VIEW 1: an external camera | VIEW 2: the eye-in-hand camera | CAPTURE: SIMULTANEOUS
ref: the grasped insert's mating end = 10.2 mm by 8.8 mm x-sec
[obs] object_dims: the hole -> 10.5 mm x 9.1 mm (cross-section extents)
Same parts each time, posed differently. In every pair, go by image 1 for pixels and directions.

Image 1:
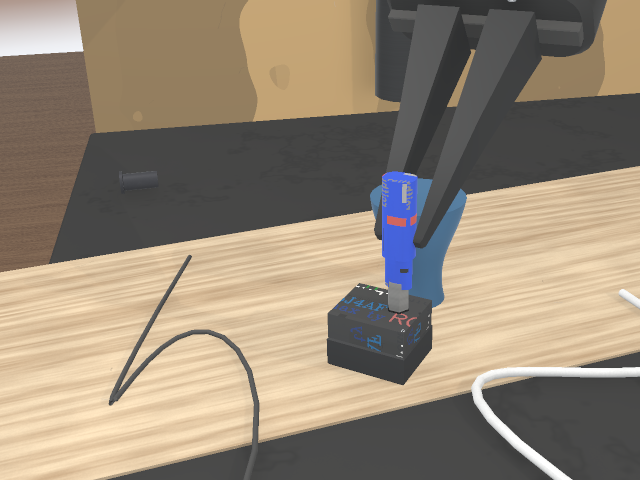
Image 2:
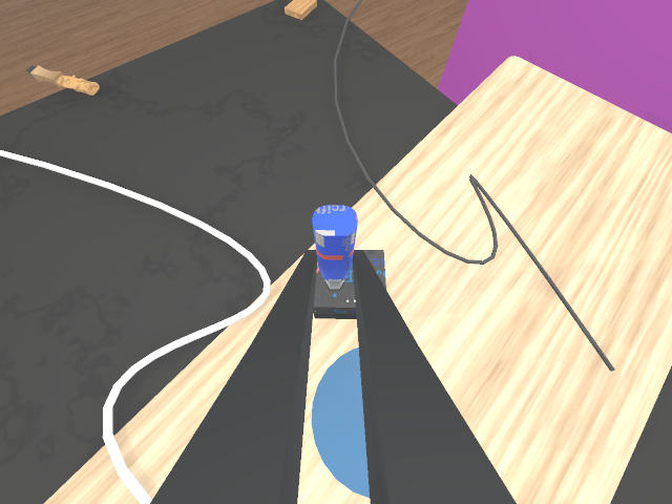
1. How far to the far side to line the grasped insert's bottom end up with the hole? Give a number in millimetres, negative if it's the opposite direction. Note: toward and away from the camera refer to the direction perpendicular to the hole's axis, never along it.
0.0
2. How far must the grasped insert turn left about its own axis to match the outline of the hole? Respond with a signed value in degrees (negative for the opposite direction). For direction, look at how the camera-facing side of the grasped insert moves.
0
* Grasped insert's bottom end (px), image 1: (398, 306)
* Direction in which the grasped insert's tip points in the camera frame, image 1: [0.03, 0.90, 0.43]

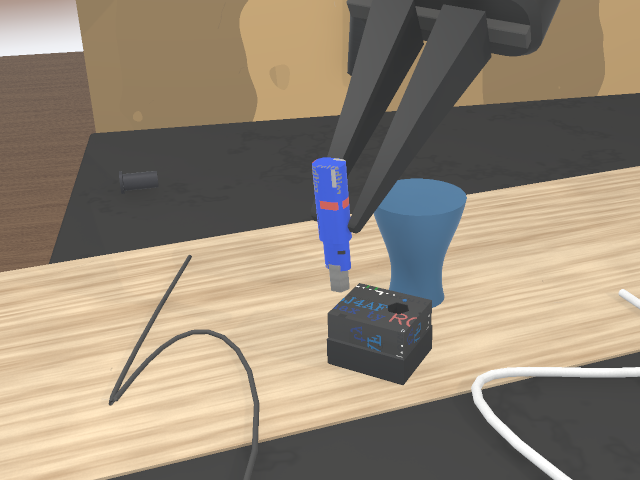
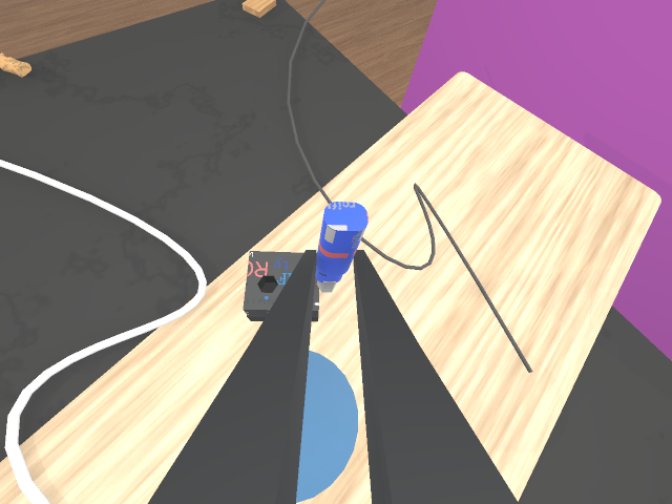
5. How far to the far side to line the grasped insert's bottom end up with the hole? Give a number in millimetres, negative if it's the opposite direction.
-14.1
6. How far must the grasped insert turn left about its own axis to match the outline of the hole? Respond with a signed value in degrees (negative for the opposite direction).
2
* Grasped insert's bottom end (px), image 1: (340, 287)
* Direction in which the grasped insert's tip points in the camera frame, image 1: [0.09, 0.88, 0.46]

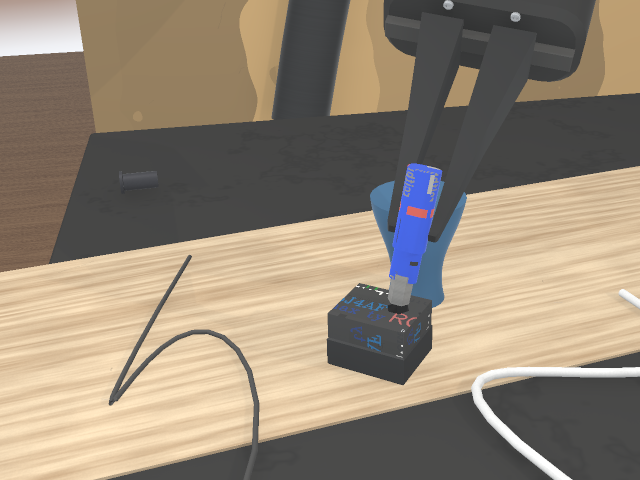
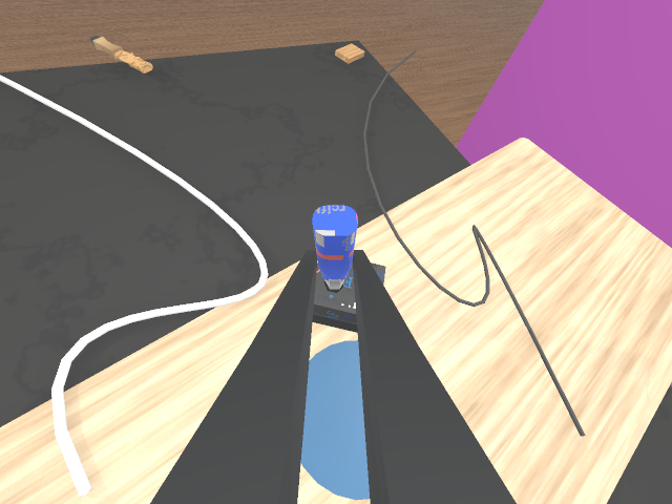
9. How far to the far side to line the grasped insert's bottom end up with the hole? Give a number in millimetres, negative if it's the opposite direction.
0.0
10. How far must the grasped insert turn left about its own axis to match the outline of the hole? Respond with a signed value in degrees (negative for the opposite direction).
11
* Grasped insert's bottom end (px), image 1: (398, 301)
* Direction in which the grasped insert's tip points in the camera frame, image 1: [-0.15, 0.92, 0.36]

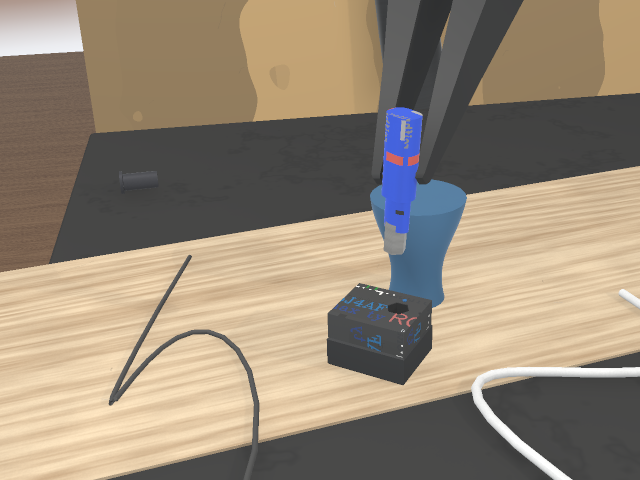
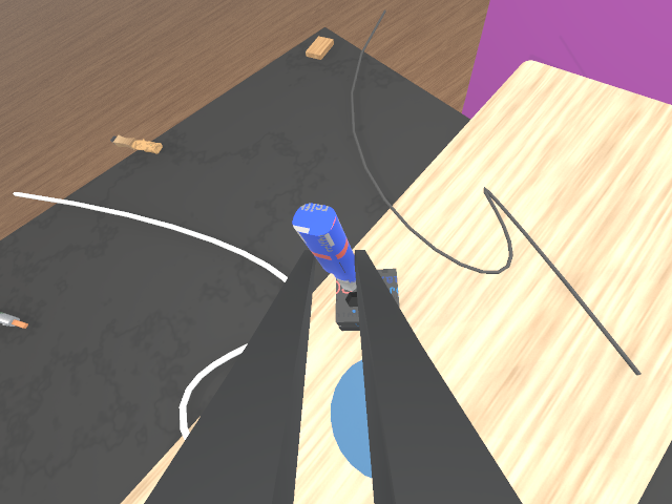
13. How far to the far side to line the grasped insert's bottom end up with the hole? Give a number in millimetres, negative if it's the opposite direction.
-0.3
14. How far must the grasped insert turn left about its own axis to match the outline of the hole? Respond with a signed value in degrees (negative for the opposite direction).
-19
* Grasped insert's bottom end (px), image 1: (394, 250)
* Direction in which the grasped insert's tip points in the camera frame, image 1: [-0.02, 0.88, 0.48]

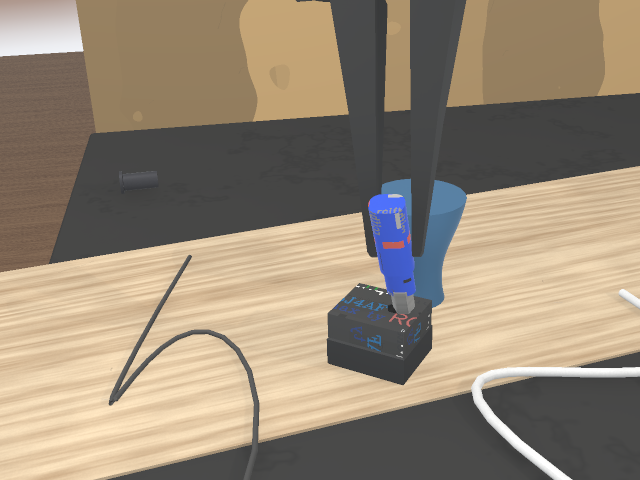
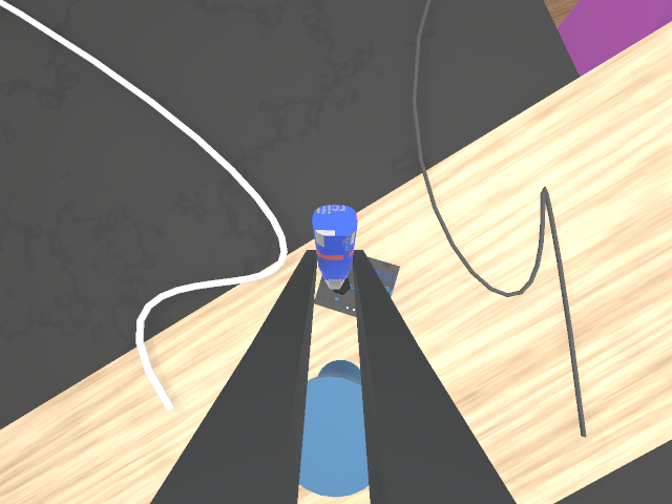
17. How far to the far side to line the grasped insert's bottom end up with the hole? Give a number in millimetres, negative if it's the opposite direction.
2.4
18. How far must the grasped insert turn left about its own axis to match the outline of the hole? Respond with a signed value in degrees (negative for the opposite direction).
18
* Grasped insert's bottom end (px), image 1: (404, 307)
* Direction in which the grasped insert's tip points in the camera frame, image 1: [0.18, 0.71, 0.68]
